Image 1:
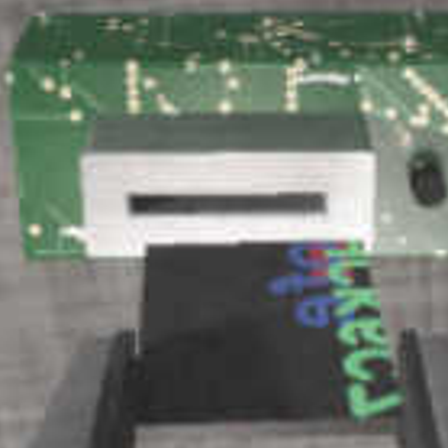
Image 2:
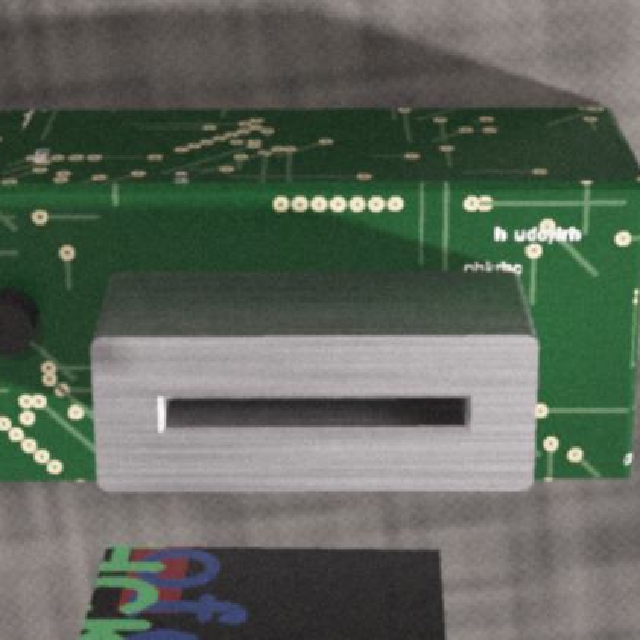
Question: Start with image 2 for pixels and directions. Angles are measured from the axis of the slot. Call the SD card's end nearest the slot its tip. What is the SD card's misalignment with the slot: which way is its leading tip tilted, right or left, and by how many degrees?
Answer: Right, 2 degrees
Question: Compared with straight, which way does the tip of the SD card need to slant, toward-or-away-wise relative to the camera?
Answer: Toward the camera
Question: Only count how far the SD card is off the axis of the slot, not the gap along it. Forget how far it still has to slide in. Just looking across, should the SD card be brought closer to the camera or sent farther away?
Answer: closer
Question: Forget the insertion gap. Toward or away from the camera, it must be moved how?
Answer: Toward the camera
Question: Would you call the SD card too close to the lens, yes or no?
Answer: No
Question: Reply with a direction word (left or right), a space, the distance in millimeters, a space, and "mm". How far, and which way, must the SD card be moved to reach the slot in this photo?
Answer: right 3 mm
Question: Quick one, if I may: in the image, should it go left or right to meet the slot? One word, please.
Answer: right
